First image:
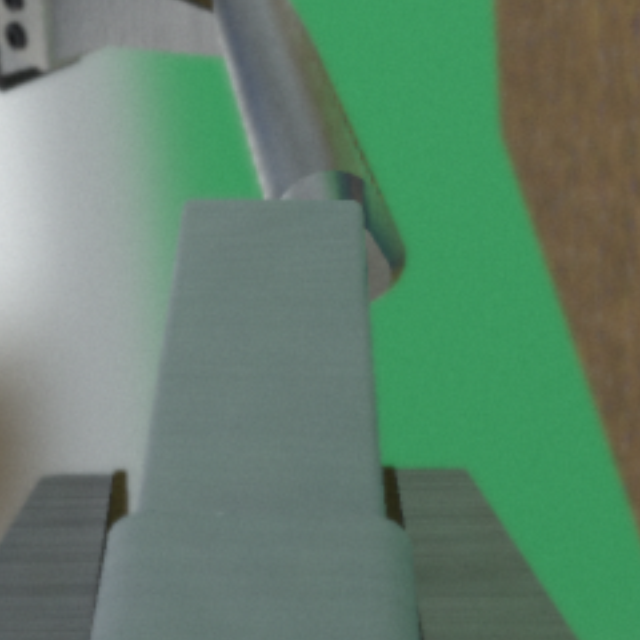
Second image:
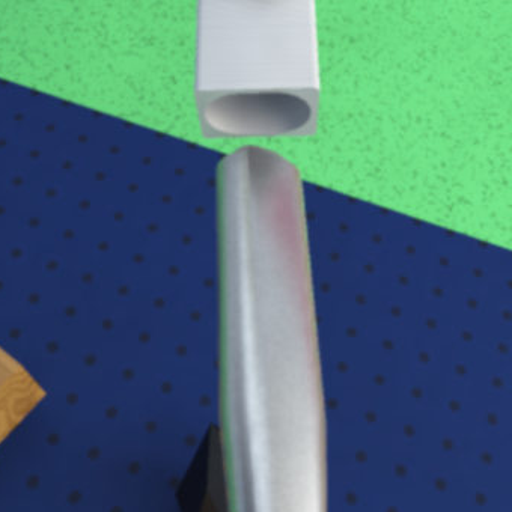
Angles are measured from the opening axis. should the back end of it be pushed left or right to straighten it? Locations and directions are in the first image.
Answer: right
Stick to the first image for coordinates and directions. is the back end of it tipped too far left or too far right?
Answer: left
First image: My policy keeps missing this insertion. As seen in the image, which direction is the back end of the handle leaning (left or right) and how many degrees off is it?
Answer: Left, 11 degrees
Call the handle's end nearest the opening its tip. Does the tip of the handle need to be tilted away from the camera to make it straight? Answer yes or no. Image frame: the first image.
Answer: yes
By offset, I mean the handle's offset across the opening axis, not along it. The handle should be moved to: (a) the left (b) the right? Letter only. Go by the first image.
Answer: a
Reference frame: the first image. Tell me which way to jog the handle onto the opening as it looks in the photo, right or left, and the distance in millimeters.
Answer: Left, 7 millimeters
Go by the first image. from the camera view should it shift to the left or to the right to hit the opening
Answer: to the left
